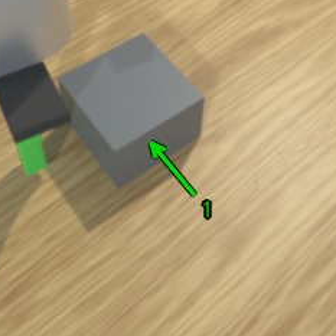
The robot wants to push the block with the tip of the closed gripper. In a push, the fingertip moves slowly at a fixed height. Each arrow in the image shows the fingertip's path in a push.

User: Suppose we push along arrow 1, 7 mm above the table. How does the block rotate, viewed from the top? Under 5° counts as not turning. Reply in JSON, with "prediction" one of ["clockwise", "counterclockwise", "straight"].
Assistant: {"prediction": "straight"}
